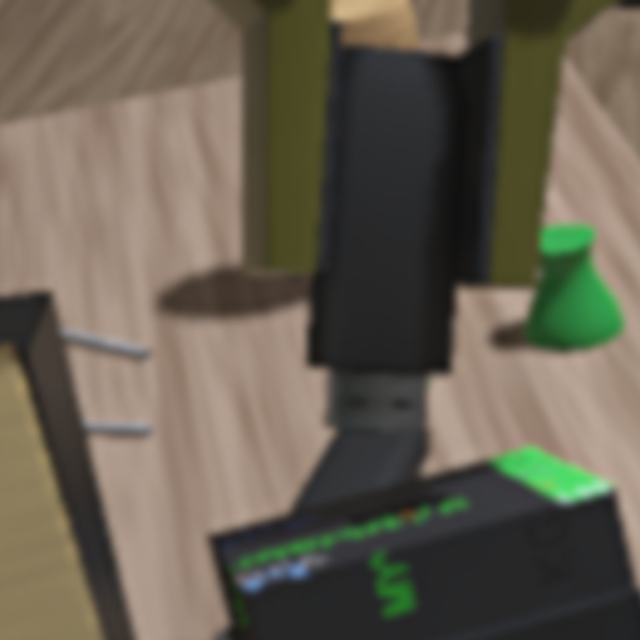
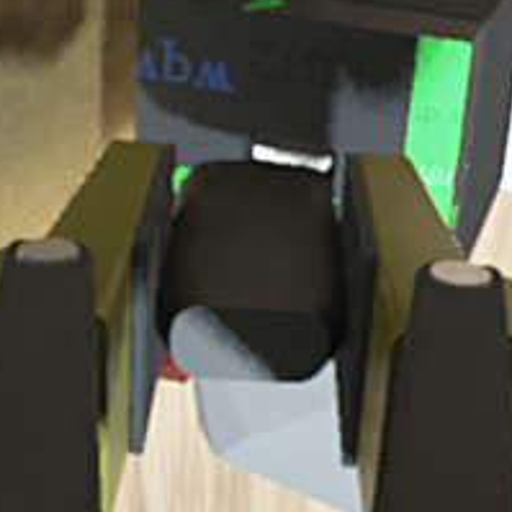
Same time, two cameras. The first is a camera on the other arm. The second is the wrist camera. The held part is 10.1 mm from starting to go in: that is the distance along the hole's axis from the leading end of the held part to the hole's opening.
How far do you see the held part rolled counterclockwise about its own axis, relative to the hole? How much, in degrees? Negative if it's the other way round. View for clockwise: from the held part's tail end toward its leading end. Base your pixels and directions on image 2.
1.5
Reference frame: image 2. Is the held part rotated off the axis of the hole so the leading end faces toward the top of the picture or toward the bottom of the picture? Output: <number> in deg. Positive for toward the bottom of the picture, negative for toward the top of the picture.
3.0
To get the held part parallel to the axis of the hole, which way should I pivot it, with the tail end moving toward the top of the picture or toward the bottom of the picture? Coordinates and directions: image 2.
down
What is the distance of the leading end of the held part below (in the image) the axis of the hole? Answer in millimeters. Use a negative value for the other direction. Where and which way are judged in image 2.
-0.8
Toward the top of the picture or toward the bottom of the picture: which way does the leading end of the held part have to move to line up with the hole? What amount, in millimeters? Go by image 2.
0.8 mm down
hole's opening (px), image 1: [399, 511]
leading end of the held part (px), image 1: [374, 430]
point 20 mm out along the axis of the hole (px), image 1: [361, 350]
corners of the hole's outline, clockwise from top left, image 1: [344, 521], [445, 493], [455, 500], [352, 528]
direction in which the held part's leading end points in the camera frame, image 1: [-0.06, 1.00, -0.02]
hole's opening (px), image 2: [288, 159]
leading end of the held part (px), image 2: [259, 179]
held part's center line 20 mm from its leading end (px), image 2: [255, 238]
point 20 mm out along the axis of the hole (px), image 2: [234, 215]
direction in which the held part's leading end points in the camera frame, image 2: [0.07, -0.32, 0.94]
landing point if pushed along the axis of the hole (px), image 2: [284, 153]
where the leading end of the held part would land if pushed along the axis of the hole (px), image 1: [394, 511]
